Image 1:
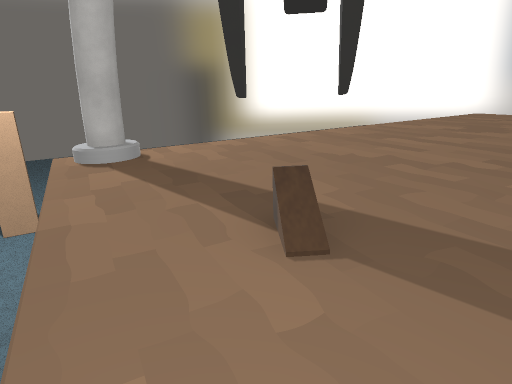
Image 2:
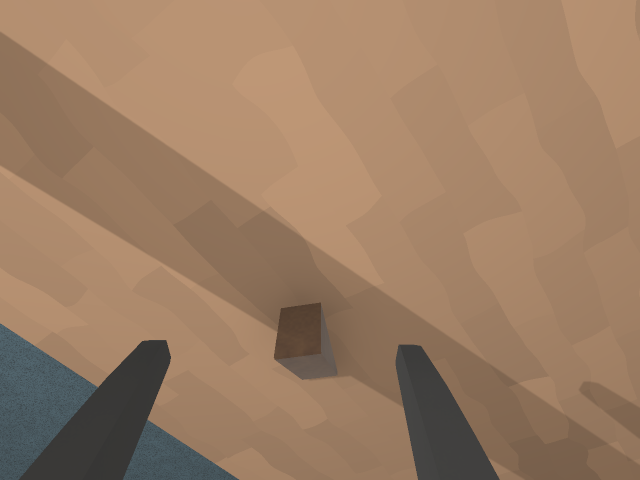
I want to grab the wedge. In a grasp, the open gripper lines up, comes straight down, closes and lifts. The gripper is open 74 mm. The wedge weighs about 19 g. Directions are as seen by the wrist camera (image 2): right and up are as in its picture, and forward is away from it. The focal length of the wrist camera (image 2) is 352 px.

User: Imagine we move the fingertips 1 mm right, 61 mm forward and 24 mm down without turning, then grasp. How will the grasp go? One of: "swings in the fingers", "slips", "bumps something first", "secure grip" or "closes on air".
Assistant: closes on air
